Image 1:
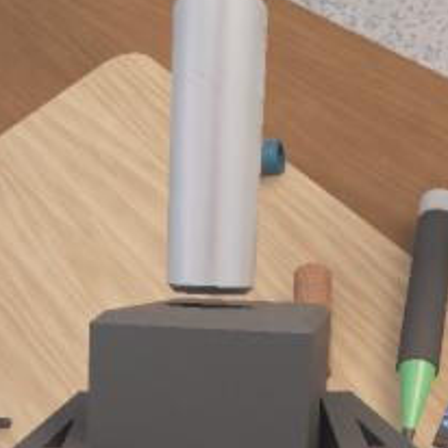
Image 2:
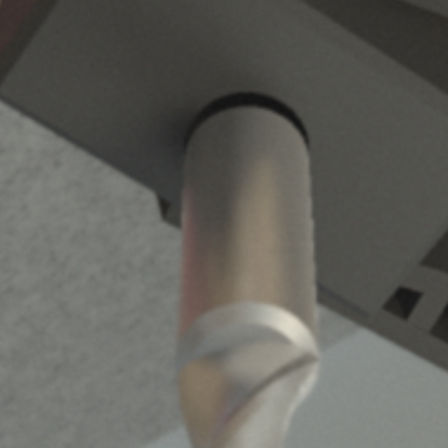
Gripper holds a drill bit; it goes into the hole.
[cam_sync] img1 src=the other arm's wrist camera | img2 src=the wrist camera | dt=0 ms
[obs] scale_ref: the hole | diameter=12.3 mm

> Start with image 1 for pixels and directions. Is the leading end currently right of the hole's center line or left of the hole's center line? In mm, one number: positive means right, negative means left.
0
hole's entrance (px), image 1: (210, 305)
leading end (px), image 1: (210, 293)
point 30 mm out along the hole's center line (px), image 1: (218, 72)
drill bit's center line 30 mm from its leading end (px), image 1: (218, 59)
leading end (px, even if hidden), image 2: (246, 157)
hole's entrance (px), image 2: (246, 148)
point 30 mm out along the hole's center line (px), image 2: (246, 312)
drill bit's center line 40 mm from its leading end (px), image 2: (247, 389)
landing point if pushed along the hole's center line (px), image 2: (246, 149)
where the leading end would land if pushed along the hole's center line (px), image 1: (209, 305)
